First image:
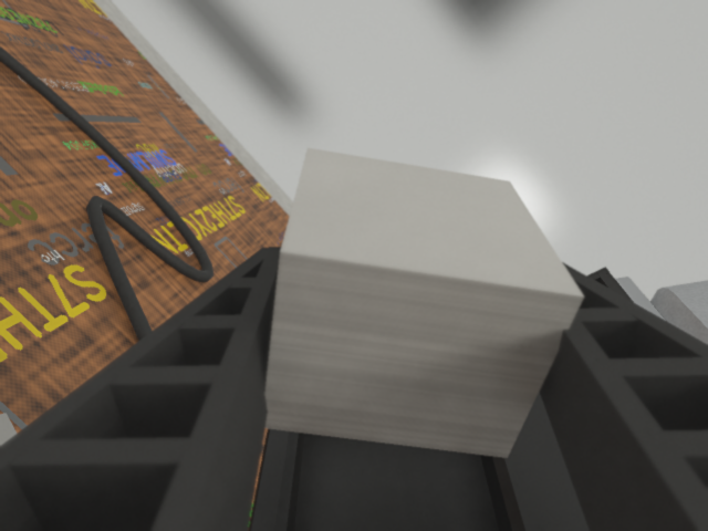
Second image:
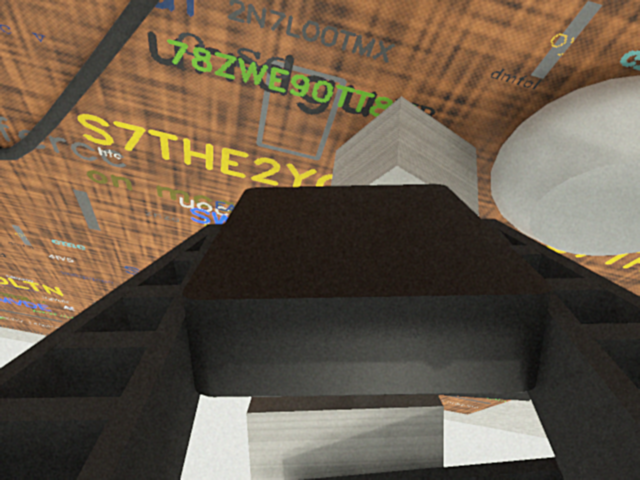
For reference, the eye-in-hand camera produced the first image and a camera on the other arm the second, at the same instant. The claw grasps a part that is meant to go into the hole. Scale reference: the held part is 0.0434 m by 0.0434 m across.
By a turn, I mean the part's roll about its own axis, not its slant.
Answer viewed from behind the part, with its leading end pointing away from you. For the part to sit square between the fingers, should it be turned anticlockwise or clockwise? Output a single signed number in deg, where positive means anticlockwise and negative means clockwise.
0
